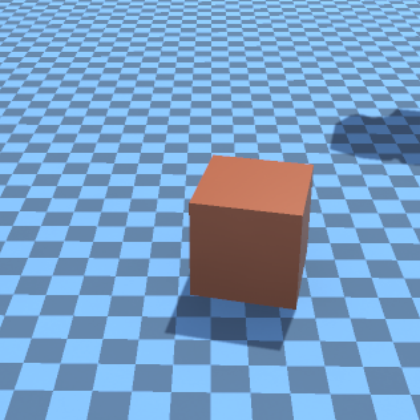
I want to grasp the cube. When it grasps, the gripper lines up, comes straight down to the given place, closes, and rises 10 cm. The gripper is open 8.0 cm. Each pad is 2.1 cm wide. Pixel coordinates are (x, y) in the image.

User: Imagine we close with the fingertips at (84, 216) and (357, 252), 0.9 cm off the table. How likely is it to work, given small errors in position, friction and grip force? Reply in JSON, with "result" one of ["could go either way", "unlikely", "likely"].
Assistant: {"result": "likely"}
